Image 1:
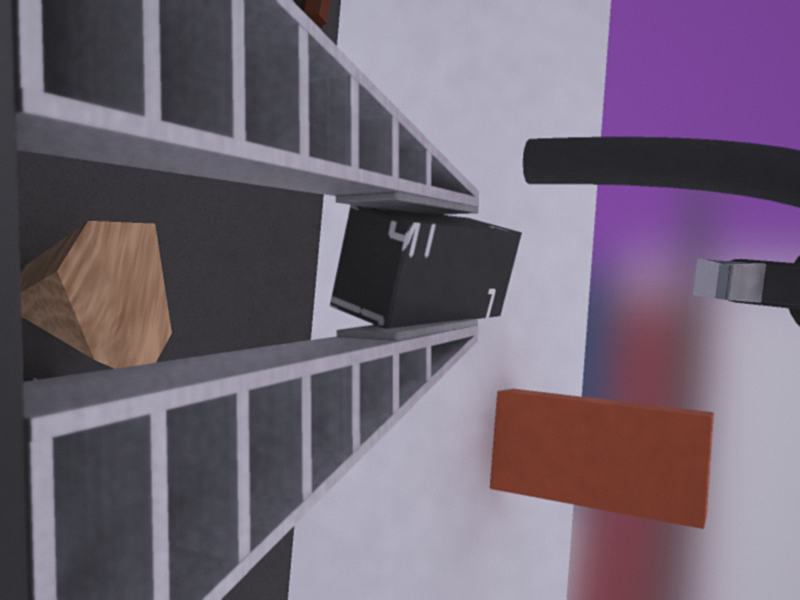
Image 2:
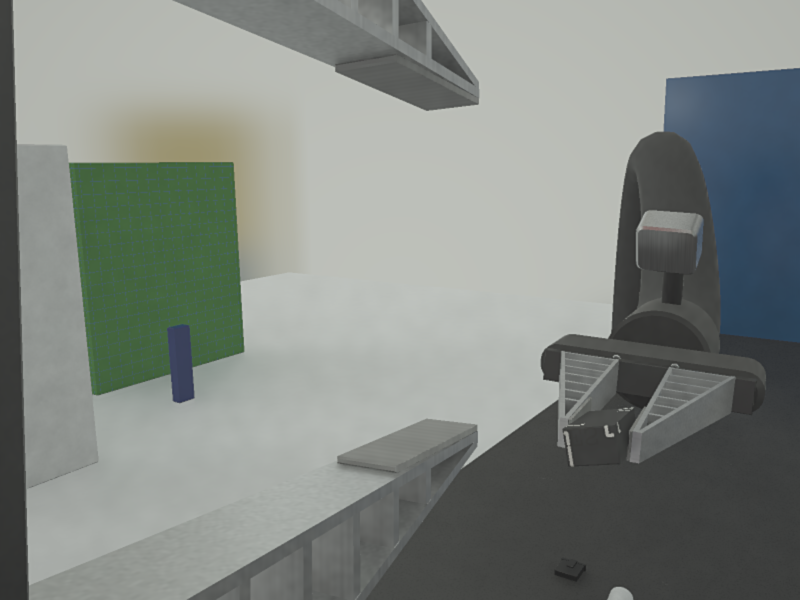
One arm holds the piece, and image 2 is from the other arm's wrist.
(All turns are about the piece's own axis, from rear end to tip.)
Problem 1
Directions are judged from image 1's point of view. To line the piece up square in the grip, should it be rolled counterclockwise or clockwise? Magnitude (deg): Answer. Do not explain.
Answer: 16° counterclockwise

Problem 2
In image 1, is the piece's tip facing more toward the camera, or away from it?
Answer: away

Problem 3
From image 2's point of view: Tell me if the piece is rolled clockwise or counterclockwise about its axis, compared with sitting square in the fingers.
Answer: counterclockwise

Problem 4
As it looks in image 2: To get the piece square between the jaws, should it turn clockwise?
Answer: yes

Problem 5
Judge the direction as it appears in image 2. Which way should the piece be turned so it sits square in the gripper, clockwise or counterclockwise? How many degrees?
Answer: 16° clockwise
